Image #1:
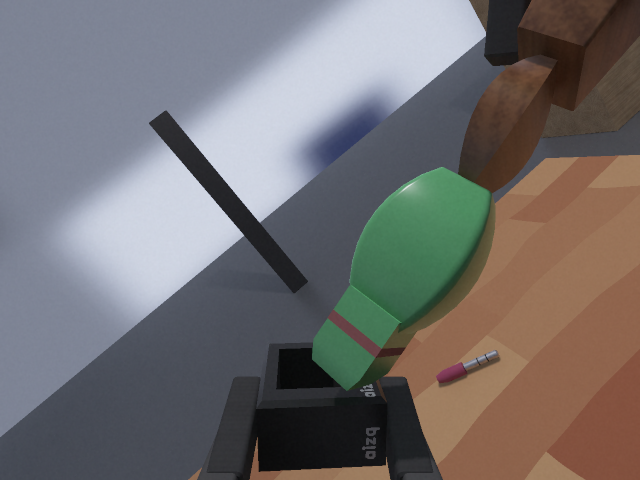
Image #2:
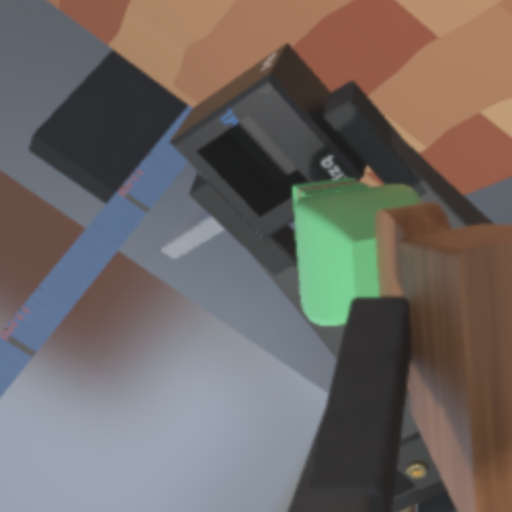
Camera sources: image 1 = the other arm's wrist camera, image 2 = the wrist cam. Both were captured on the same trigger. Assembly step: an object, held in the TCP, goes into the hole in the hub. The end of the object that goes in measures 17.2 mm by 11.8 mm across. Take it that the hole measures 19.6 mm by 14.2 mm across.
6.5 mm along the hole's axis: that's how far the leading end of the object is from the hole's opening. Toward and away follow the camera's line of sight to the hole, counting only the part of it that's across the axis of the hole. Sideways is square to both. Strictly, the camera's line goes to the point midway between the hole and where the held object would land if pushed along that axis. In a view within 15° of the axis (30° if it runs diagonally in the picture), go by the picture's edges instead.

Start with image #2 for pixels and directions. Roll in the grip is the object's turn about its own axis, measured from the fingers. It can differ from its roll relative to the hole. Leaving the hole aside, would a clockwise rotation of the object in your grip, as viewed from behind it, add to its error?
No
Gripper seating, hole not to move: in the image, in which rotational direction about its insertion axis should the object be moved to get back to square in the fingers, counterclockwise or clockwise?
Clockwise
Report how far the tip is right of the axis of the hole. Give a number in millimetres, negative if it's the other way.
16
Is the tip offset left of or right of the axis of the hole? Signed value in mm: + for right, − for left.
16
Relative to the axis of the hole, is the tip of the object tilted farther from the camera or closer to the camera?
Farther
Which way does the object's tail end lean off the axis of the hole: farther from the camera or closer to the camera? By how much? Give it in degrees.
32 degrees closer
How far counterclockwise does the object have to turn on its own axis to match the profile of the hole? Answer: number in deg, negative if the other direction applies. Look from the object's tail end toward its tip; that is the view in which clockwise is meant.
36
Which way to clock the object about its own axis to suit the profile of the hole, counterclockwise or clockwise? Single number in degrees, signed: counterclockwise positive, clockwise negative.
36
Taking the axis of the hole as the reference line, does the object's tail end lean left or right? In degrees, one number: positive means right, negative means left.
14
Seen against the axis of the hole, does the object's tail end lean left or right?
Right
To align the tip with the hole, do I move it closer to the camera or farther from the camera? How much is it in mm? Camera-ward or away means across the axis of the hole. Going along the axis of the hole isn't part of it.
2 mm closer
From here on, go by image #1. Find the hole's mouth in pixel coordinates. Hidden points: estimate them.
(307, 366)
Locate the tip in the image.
(342, 372)
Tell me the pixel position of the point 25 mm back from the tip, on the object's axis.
(411, 271)
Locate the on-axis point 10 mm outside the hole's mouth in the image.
(306, 327)
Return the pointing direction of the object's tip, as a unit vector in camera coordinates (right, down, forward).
[-0.55, 0.83, 0.08]
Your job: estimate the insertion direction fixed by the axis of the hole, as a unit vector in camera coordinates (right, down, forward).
[0.01, 0.98, 0.20]
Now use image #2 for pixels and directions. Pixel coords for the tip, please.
(321, 221)
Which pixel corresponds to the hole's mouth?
(254, 167)
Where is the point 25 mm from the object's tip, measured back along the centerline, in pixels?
(354, 246)
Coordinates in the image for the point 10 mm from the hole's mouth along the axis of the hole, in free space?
(240, 195)
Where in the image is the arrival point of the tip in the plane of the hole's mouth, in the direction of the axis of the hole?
(327, 203)
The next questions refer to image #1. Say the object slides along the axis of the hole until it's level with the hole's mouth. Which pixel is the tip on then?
(342, 400)
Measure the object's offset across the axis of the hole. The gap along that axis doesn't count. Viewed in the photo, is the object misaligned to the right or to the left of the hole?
Right
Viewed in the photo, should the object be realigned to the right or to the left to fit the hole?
Left
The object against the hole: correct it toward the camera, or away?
away
